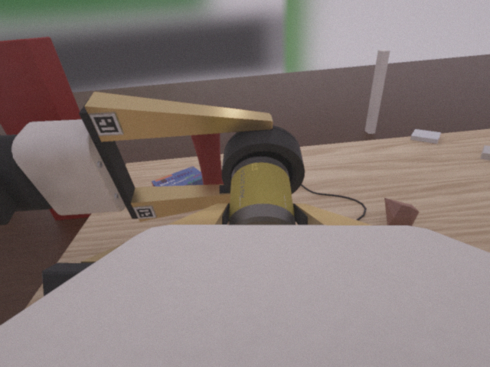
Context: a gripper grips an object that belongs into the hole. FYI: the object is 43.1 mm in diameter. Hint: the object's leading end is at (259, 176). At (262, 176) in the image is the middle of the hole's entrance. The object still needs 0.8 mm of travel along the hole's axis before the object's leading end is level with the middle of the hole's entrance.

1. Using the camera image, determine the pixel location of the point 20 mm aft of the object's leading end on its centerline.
(260, 196)
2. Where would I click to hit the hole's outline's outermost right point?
(293, 175)
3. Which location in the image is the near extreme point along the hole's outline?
(262, 152)
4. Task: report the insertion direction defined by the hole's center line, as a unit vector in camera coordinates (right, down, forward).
[0.01, -0.71, 0.70]
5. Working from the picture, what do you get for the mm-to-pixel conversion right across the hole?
1.3
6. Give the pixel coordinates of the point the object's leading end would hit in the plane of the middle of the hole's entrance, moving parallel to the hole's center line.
(259, 175)
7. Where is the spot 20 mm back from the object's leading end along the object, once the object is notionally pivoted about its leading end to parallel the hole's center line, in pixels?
(260, 196)
